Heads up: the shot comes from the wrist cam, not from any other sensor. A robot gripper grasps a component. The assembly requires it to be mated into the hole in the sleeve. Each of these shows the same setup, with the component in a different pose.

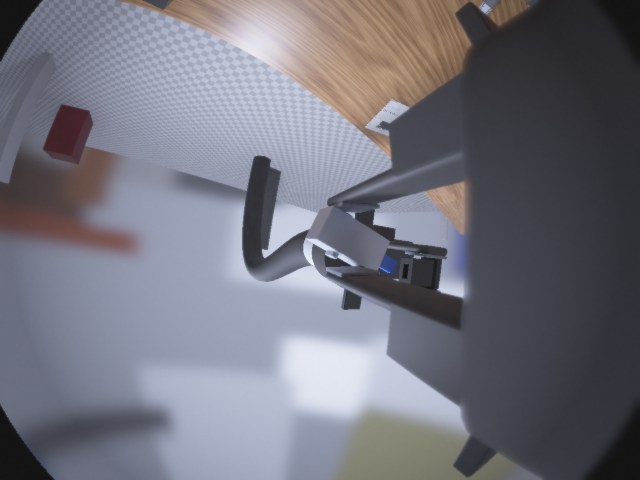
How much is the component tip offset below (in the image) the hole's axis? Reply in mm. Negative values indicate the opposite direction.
-1
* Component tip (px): [393, 267]
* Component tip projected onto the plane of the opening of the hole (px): [402, 268]
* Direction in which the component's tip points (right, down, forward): [0.82, 0.47, 0.32]

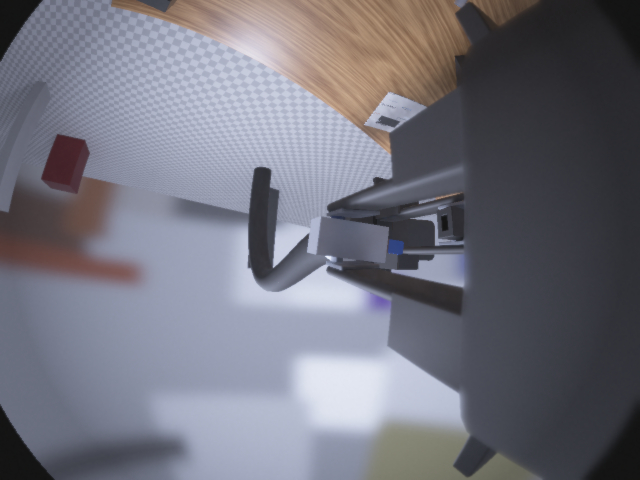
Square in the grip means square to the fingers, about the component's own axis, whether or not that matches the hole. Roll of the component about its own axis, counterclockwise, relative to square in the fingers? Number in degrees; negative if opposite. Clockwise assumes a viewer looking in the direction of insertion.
0
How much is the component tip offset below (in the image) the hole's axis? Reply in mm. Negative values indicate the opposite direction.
16
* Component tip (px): [401, 248]
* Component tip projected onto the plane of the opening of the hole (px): [419, 249]
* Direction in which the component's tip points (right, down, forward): [0.95, 0.14, 0.28]

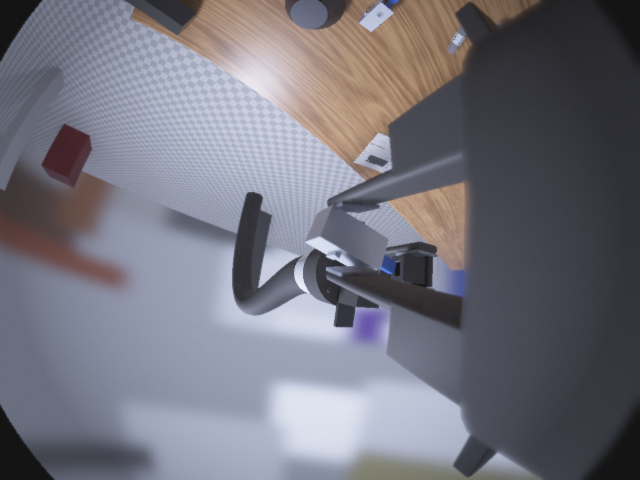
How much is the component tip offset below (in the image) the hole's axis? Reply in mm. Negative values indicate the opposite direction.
0
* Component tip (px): [393, 268]
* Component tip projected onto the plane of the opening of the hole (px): [397, 268]
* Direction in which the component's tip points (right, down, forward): [0.82, 0.47, 0.32]

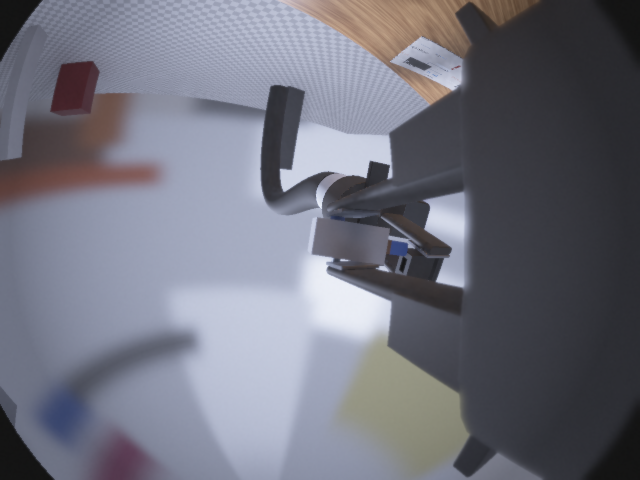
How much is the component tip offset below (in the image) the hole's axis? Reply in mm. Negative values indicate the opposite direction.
-8
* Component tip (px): [406, 249]
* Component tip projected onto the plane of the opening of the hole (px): [406, 249]
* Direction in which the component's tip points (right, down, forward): [0.98, 0.15, 0.15]

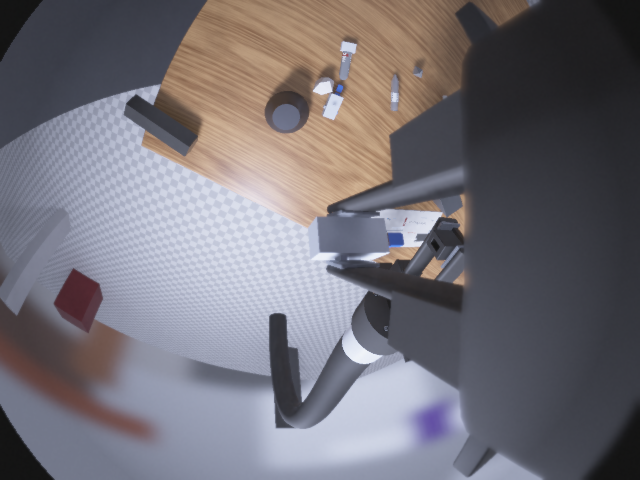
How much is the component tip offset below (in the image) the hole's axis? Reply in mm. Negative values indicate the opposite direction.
-2
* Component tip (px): [402, 239]
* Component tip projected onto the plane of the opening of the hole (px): [436, 240]
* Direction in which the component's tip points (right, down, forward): [0.96, 0.02, 0.29]

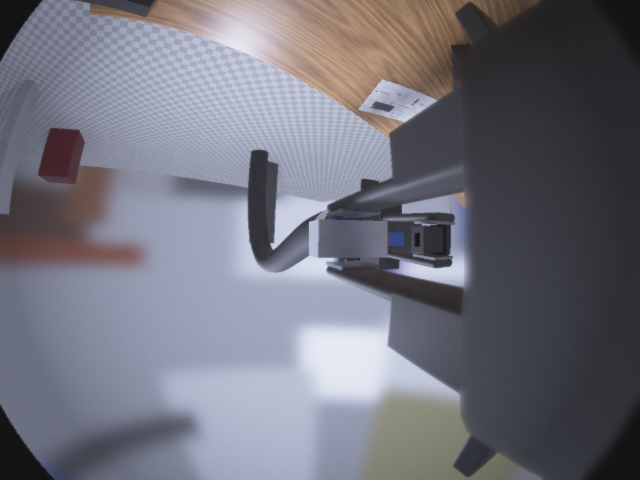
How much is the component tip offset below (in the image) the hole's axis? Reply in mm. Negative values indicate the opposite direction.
0
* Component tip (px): [402, 239]
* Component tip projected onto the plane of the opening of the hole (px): [417, 239]
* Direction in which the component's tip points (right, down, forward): [0.96, 0.02, 0.29]
